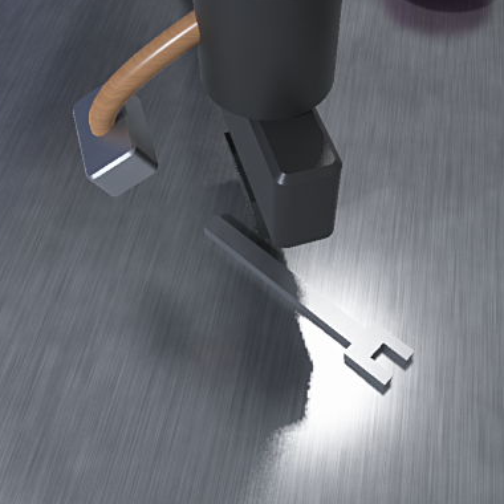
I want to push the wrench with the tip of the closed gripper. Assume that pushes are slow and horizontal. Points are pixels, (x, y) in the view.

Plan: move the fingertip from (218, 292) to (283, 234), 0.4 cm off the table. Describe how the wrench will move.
It slides, and turns clockwise by about 25° (seen from above).
